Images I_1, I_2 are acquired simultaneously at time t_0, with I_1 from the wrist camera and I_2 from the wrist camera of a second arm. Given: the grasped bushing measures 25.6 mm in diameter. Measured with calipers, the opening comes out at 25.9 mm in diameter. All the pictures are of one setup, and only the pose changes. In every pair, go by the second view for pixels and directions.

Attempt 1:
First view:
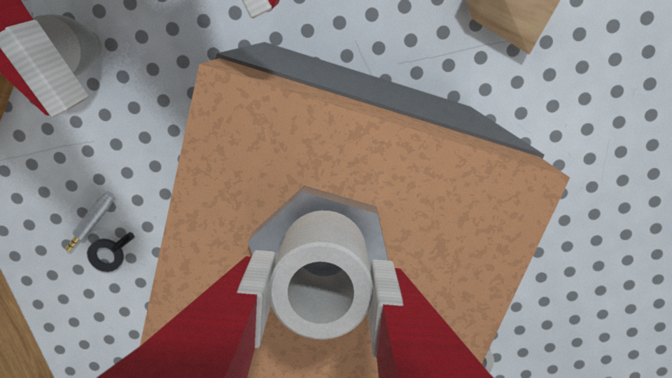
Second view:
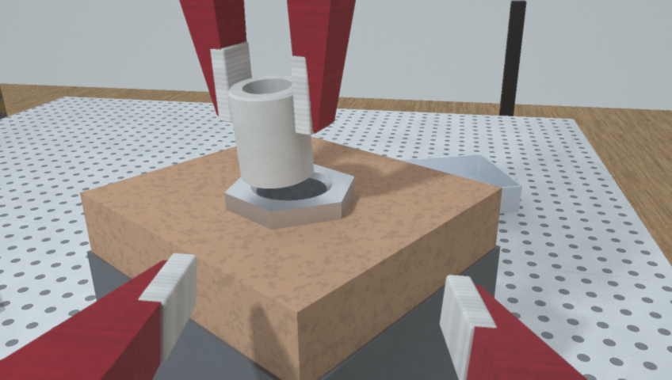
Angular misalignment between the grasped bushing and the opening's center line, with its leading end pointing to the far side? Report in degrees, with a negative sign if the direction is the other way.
5
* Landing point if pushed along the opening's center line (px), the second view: (278, 190)

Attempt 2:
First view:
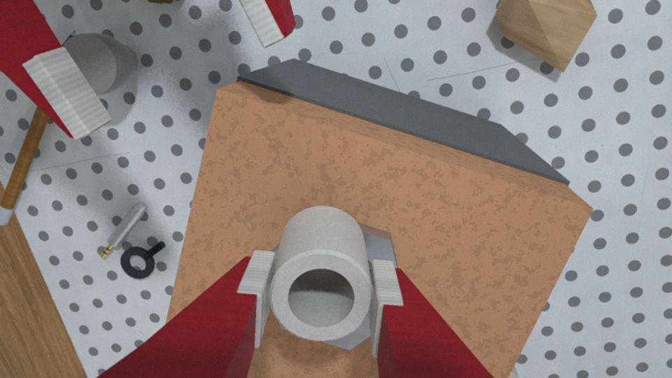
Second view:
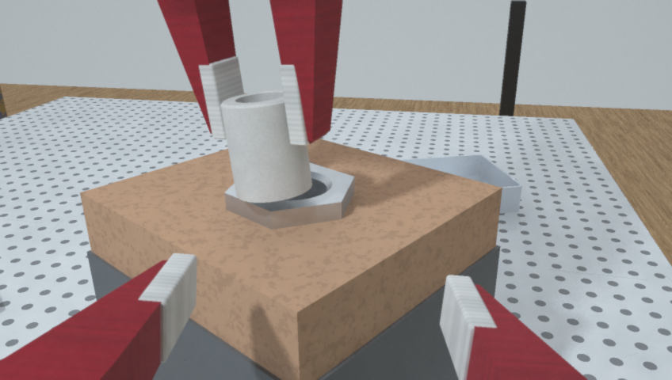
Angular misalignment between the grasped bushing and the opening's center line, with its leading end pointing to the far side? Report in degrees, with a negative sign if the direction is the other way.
-4
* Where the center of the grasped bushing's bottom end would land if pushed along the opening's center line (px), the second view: (275, 202)

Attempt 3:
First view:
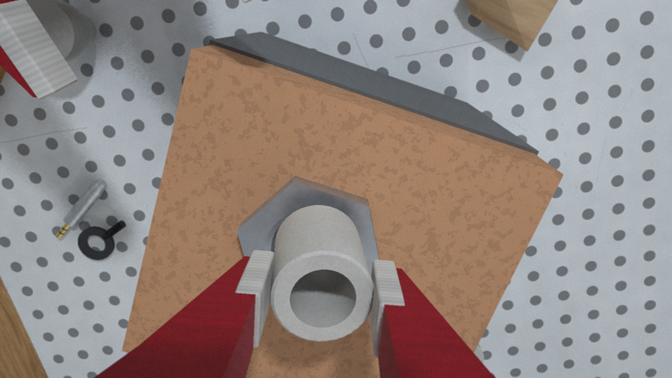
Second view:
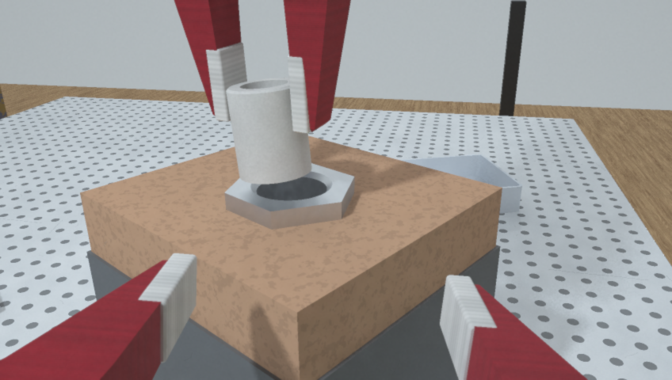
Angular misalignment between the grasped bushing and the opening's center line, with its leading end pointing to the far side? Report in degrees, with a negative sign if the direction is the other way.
-3
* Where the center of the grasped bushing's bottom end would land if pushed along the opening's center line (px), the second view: (276, 189)
